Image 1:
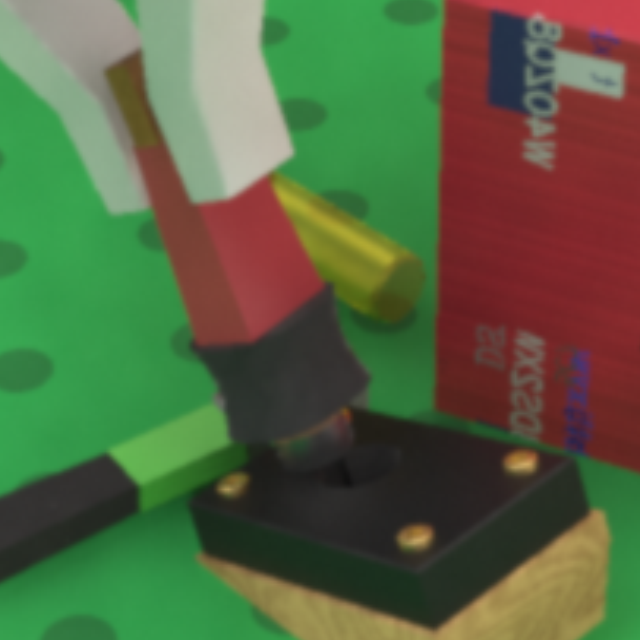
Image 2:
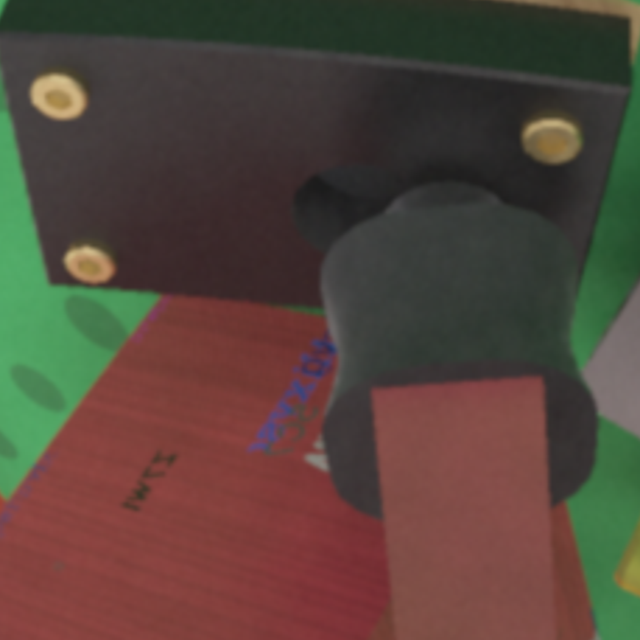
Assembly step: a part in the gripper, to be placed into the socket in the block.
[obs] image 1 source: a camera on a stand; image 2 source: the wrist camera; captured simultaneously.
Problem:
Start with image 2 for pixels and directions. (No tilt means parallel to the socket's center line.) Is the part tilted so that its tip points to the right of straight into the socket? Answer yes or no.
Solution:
no

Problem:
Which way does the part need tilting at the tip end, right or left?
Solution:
Right

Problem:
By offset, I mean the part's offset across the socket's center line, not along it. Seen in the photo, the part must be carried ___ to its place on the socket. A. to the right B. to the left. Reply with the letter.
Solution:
B

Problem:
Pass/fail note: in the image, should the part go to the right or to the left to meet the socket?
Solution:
To the left

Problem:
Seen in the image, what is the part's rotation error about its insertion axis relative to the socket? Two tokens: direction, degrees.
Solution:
anticlockwise 7.9

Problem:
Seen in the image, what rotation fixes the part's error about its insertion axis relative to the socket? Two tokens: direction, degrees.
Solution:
clockwise 7.9

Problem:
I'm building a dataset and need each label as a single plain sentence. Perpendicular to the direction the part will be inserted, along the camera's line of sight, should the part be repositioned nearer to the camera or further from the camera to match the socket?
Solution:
It should be repositioned further from the camera.

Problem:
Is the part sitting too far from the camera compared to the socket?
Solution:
No

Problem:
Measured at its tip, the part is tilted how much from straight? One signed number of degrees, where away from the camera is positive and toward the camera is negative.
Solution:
+2.1°

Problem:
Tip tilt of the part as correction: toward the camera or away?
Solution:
As correction, the tip should be tilted 2.1° toward the camera.
